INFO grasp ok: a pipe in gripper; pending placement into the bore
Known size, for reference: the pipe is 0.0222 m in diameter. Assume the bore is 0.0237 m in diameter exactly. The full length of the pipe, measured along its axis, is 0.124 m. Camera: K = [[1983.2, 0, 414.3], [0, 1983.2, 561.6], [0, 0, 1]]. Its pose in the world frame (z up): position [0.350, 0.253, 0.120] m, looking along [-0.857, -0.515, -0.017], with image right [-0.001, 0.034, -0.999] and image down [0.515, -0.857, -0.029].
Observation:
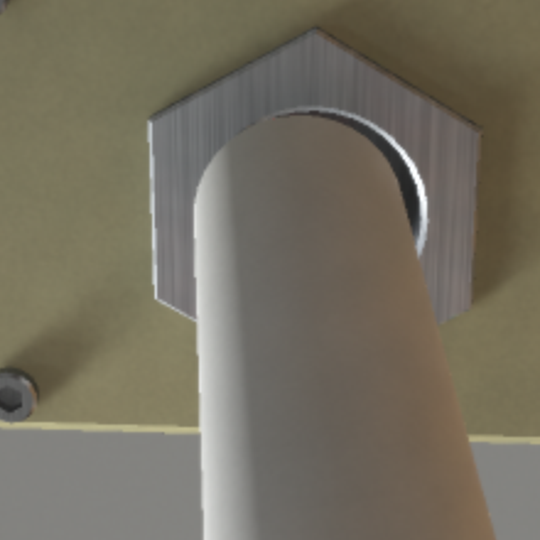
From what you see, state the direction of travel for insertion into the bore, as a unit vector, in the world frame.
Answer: [-1.00, -0.02, 0.00]
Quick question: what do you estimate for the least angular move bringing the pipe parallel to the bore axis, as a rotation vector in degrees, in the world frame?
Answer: [0, -6, 1]
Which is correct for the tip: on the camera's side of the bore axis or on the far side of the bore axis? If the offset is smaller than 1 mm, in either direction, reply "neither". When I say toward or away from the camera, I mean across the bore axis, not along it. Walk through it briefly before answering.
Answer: Tip at (299, 216), bore at (314, 217)
Gap along the axis ≈ 8.2 mm
Pushed straight in, it lands at (303, 190)
Its miss has a component of 25.3 px towards the camera
Scale that way ≈ 8.68 px/mm
Offset = 25.3 / 8.68 = 2.9 mm
So: Camera's side
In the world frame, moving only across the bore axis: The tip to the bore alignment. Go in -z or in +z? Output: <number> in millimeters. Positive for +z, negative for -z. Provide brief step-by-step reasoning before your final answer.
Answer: Move right ≈ 1.6 mm, along [0.00, -0.12, -0.99]
Move away from the camera ≈ 2.9 mm, along [0.02, -0.99, 0.12]
z: 1.6 × -0.99 + 2.9 × 0.12 = -1.2 mm
So: -1.2
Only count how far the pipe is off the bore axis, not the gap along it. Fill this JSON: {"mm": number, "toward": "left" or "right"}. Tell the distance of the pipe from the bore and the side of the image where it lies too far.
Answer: {"mm": 1.6, "toward": "left"}
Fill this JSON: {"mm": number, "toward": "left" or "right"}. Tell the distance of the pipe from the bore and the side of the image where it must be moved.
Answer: {"mm": 1.6, "toward": "right"}
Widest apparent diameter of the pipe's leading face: 209 px
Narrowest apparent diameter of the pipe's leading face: 196 px
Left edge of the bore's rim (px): (207, 201)
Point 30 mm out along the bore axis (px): (300, 325)
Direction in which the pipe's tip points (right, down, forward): [-0.11, -0.52, 0.85]
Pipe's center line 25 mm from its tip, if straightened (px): (285, 309)
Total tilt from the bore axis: 6 deg
